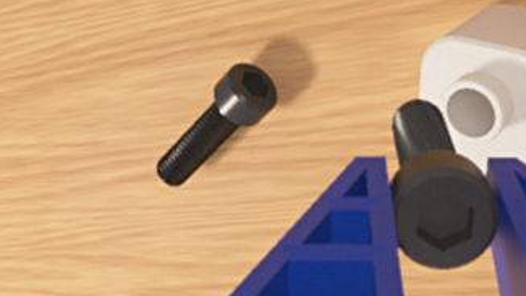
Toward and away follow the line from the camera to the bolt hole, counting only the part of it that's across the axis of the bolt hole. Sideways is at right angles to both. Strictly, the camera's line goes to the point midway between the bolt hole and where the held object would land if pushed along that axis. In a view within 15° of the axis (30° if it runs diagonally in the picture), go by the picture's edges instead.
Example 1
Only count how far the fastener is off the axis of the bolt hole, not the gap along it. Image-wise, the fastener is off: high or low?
High
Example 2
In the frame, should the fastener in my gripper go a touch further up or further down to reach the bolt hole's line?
down
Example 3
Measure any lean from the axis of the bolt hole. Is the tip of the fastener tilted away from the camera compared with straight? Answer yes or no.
yes
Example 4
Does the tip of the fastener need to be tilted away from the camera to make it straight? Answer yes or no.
no
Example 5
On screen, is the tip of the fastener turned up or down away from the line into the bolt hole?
up
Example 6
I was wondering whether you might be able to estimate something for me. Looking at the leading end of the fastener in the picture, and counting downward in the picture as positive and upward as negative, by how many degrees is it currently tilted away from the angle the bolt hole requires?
-18°
